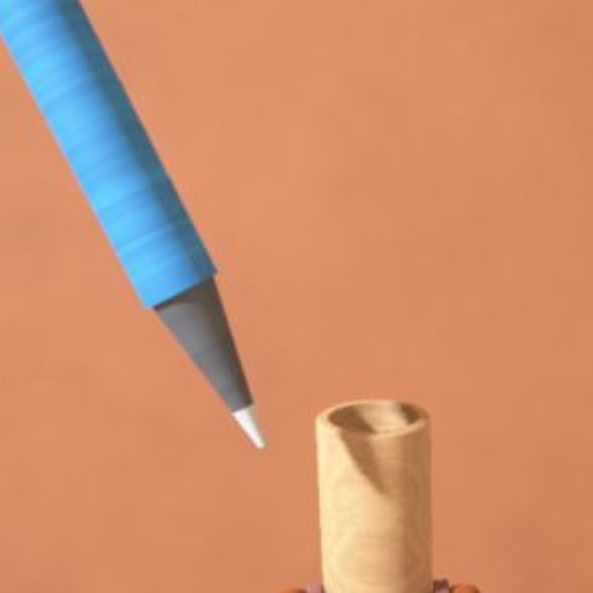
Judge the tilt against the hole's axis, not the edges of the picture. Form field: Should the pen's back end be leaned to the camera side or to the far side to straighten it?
The back end should be leaned 7° to the camera side.

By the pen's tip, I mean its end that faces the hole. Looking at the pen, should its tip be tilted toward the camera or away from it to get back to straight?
away

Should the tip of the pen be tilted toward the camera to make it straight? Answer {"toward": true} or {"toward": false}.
{"toward": false}

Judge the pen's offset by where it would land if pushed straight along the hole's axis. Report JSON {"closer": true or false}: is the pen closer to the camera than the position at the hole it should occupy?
{"closer": true}

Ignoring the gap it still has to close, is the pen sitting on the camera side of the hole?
Yes

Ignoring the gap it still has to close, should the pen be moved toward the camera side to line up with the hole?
No

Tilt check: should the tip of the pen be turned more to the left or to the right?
left

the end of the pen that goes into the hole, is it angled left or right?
right

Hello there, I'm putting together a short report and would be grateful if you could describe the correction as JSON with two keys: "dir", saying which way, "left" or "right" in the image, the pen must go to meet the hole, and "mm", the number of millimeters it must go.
{"dir": "right", "mm": 16.2}

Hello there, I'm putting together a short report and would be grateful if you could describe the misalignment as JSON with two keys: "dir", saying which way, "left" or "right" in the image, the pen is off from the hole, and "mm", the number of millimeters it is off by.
{"dir": "left", "mm": 16.2}
